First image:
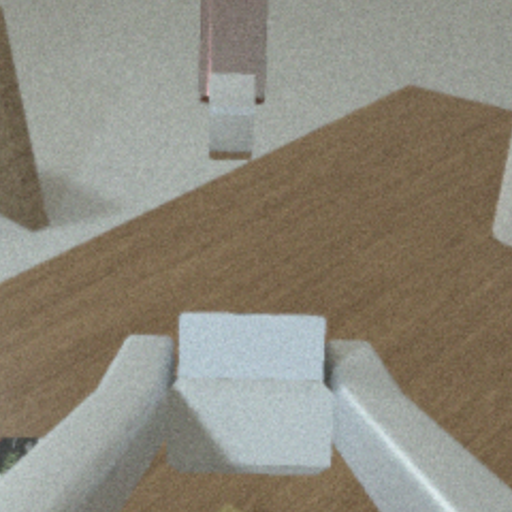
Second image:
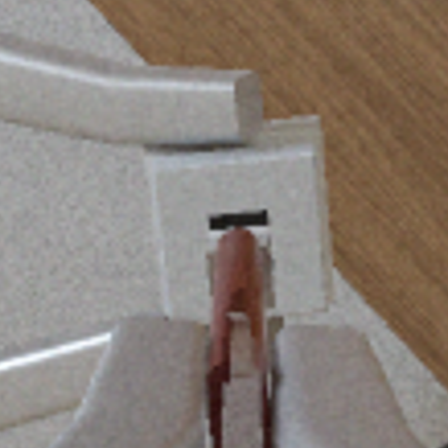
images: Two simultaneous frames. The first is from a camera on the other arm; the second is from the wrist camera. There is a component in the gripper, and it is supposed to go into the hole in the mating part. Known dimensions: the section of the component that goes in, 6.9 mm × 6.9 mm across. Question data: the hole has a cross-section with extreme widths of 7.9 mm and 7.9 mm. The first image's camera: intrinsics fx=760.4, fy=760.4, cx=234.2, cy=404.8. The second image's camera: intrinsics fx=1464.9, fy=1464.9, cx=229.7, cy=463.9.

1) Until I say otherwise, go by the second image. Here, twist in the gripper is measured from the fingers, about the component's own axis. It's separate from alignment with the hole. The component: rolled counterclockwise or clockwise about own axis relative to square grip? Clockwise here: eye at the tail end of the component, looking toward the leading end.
counterclockwise
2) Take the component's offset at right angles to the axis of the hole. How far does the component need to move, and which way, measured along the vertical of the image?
4 mm toward the bottom
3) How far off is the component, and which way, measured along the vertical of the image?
4 mm toward the top
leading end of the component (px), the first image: [230, 156]
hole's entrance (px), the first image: [250, 314]
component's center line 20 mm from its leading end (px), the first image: [233, 22]
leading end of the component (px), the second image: [241, 256]
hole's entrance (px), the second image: [240, 242]
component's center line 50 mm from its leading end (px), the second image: [239, 394]
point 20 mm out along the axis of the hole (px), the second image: [240, 279]
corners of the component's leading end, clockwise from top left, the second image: [208, 230], [268, 224], [273, 282], [214, 288]
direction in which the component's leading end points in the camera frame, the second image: [0.01, -0.36, 0.93]
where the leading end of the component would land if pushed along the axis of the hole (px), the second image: [241, 213]
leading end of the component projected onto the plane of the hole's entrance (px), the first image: [226, 313]
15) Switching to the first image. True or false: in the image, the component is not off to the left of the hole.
False
